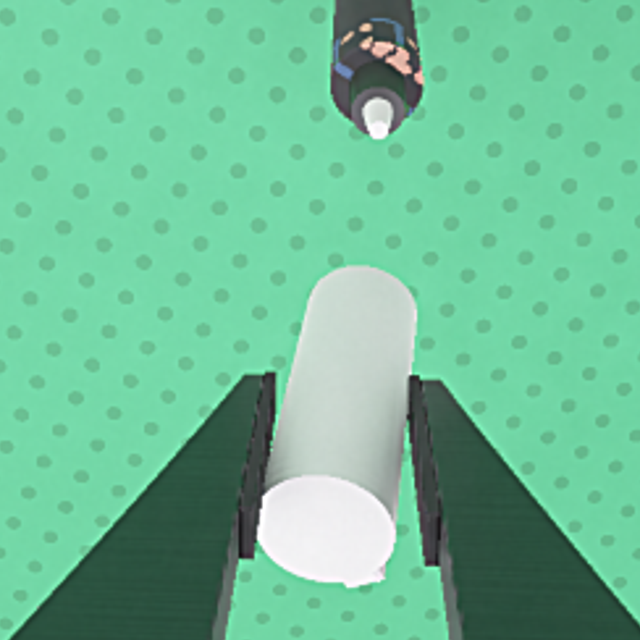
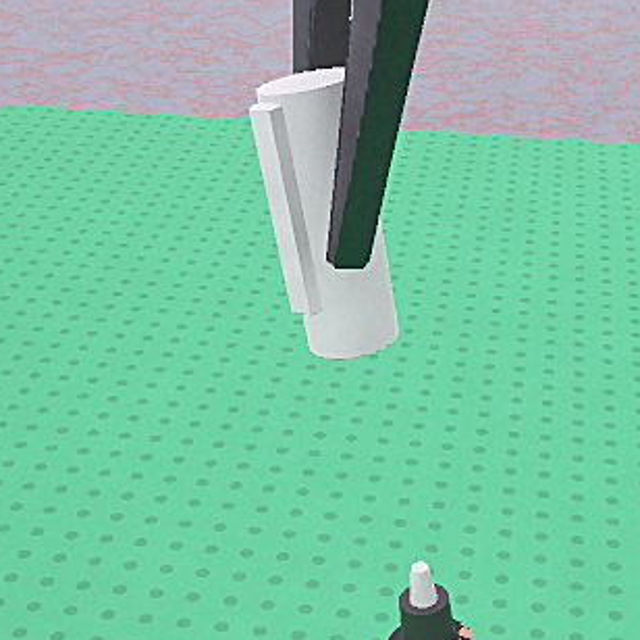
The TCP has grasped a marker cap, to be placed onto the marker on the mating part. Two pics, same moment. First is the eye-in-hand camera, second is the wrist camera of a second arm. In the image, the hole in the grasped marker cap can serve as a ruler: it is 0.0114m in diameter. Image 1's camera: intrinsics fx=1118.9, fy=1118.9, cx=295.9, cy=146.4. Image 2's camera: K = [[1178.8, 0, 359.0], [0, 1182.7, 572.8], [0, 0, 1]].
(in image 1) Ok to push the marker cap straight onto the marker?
Not yet. Tilt the marker cap's tail end 6 degrees right, pivoting on its leading end. Move the marker cap 3.1 mm right and 4.9 mm to the near side. Then guide it straight on.
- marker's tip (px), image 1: (378, 130)
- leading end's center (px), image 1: (362, 310)
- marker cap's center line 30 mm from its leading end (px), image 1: (335, 466)
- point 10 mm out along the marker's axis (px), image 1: (379, 156)
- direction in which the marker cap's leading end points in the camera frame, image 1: [0.15, -0.44, 0.89]
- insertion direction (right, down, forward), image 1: [0.05, -0.44, 0.90]
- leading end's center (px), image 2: (354, 340)
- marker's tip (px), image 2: (419, 567)
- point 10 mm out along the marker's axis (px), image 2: (413, 523)
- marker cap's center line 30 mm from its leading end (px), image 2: (318, 149)
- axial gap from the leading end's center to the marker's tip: 46.1 mm
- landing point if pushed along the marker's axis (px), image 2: (388, 566)
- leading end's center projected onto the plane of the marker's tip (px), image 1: (361, 156)
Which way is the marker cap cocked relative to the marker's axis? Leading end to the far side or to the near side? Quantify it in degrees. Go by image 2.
near side, 6 degrees
